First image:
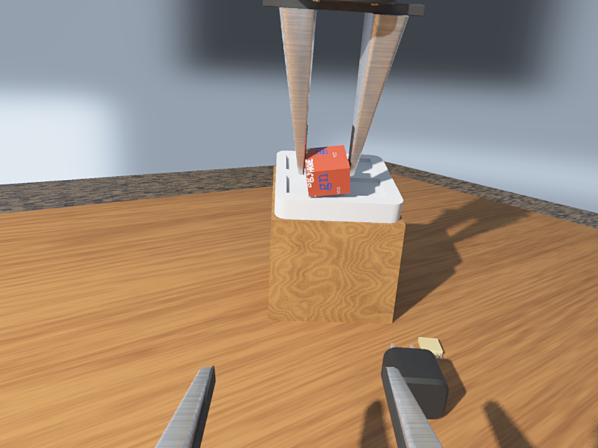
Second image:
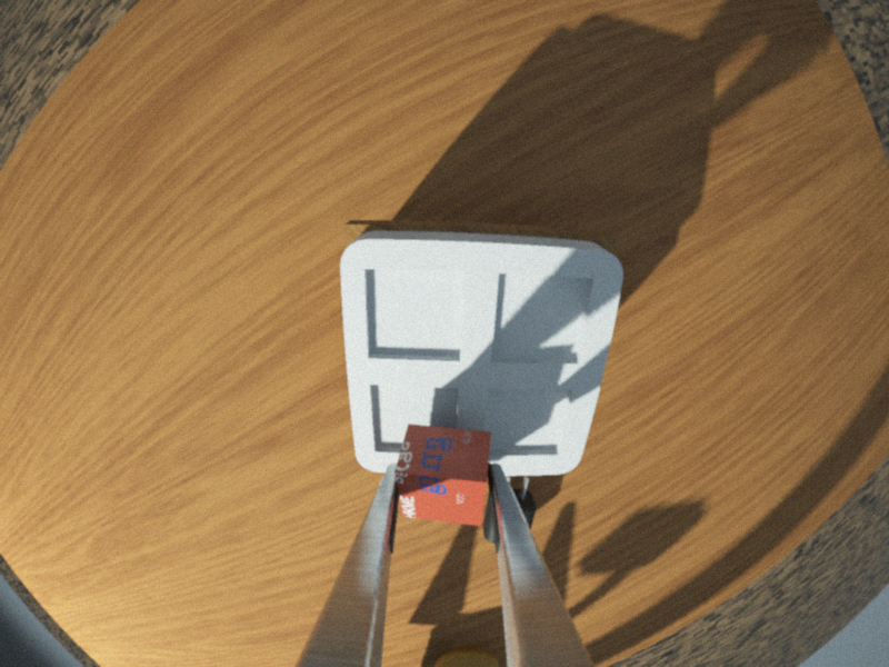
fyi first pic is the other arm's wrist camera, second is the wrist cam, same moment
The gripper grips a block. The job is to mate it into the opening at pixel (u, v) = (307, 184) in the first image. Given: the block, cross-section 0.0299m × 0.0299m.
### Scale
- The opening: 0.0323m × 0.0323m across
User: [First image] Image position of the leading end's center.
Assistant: (326, 182)

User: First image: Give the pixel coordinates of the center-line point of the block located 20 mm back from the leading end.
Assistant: (326, 160)

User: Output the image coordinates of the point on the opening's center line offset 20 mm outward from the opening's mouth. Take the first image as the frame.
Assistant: (309, 159)

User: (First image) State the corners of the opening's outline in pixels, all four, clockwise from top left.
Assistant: (286, 174), (326, 176), (329, 194), (286, 192)

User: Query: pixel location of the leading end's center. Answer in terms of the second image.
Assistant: (449, 453)

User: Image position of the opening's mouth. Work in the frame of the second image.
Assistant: (414, 422)

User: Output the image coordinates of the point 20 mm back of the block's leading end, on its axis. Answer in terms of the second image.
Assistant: (441, 497)

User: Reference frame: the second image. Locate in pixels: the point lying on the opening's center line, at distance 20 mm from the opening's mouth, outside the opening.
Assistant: (410, 456)

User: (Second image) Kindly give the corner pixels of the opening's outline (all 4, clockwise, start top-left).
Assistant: (369, 384), (458, 387), (454, 455), (374, 451)

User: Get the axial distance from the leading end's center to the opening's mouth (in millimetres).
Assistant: 6.4 mm

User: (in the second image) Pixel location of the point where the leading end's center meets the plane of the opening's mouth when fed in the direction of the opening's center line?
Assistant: (449, 442)

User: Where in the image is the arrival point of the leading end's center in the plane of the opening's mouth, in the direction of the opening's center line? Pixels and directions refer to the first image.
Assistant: (326, 190)

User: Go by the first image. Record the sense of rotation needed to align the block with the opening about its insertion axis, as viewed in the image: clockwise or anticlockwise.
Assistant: clockwise

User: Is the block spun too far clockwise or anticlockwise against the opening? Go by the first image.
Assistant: anticlockwise

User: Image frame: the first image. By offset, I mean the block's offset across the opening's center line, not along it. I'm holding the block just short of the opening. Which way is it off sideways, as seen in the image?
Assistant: Right.

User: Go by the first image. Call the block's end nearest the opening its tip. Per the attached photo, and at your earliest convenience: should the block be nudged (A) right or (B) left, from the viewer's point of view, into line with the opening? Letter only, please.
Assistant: B

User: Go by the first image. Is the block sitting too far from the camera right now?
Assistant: No

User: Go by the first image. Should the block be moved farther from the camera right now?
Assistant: Yes

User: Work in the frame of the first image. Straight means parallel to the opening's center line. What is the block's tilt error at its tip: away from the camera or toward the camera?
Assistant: The tip is off by 12° away from the camera.

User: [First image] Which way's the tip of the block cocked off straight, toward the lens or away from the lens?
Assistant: Away

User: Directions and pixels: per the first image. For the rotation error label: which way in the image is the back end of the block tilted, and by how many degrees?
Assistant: Left, 7°

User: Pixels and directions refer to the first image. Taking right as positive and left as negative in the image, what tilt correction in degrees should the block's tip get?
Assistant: -7°

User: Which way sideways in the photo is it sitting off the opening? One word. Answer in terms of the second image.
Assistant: right

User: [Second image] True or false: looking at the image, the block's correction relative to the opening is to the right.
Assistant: False
